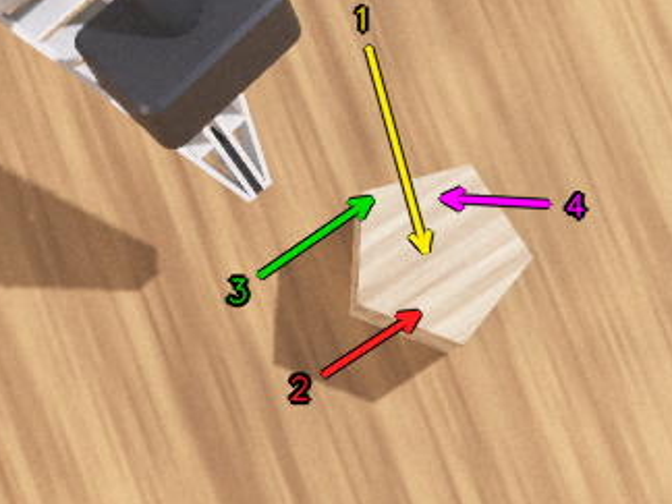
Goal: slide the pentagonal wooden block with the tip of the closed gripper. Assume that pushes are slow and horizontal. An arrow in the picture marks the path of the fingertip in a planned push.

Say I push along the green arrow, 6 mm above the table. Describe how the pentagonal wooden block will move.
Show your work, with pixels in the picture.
The push goes from (261, 275) to (369, 200).
In the picture, it goes mostly right.
The center of mass is at (430, 259). Projected to the push's height, it's at (426, 264).
The push's line passes above the center of mass.
Pushing right, above the center of mass, turns it clockwise.
Answer: It slides, and turns clockwise by about 20° (seen from above).
